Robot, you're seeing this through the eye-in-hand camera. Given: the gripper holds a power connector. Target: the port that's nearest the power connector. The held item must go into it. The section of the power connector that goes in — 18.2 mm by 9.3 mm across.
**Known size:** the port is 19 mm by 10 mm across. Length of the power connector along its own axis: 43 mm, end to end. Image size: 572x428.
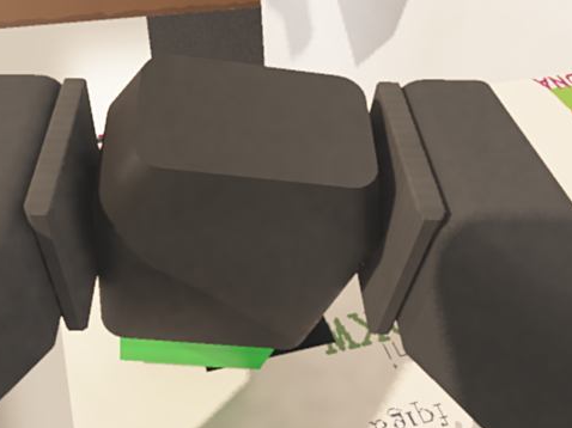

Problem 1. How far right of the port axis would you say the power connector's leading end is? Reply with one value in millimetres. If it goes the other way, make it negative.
-9.3
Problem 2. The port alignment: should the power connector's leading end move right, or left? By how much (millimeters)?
9.3 mm right
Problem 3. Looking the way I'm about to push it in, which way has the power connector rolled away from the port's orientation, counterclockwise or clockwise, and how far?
Clockwise, 16.3°.
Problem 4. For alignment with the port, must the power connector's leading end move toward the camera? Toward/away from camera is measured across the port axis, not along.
no
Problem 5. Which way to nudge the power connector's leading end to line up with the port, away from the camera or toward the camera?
away
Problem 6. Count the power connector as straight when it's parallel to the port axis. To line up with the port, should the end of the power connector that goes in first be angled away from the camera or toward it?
toward
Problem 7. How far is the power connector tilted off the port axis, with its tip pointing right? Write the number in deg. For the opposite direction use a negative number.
-5.5
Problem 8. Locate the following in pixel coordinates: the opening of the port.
[261, 325]
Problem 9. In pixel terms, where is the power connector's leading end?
[192, 331]
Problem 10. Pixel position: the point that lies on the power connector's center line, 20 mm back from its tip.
[212, 264]
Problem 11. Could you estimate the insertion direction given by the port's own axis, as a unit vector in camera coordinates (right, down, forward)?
[-0.07, 0.64, 0.76]
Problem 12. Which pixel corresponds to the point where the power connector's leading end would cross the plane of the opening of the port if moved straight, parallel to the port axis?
[191, 341]
